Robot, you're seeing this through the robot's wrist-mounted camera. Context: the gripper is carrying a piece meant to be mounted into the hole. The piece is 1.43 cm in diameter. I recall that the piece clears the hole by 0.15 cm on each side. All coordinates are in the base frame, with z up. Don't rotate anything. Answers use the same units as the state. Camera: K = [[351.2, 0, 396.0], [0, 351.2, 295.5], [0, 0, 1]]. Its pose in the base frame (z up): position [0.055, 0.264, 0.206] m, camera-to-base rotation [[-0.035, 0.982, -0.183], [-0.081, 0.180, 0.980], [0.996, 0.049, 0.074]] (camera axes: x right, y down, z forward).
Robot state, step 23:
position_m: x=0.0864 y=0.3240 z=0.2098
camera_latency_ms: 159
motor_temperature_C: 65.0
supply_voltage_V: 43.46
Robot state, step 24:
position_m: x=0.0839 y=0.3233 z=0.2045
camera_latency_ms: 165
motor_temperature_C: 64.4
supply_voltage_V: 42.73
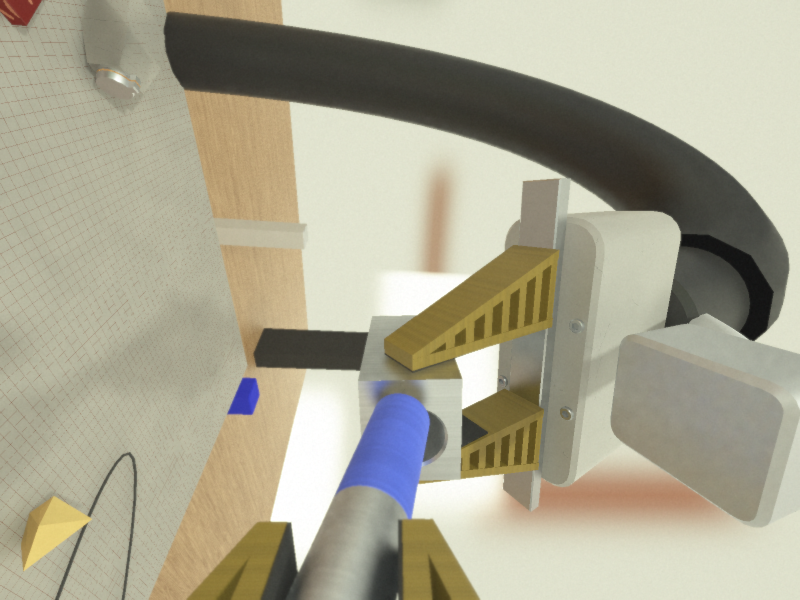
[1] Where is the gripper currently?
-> x=0.0839 y=0.3233 z=0.2045
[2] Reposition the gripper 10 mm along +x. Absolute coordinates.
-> x=0.0939 y=0.3233 z=0.2045
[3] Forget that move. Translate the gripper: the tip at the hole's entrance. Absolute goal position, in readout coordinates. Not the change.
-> x=0.0900 y=0.3300 z=0.2085
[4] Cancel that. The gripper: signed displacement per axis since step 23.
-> x=-0.0025 y=-0.0007 z=-0.0053
